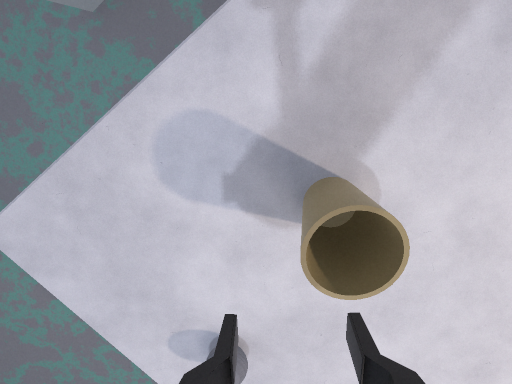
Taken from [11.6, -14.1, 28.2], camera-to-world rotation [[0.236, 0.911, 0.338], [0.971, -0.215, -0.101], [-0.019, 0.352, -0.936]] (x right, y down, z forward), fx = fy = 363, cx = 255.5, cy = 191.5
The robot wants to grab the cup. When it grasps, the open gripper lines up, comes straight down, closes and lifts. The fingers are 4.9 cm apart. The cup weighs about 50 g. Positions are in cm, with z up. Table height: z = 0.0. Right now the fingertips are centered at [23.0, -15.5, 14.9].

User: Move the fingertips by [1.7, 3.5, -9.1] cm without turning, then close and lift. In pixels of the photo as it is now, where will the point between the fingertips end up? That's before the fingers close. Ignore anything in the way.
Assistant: [337, 245]

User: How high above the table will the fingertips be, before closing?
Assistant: 5.8 cm

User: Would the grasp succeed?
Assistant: No

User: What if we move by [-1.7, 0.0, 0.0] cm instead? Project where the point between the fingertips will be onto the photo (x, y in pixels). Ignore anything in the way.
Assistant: [283, 294]

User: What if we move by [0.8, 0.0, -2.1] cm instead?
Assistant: [292, 310]

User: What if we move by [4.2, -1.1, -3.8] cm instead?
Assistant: [282, 339]

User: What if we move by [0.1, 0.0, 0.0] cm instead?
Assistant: [292, 328]
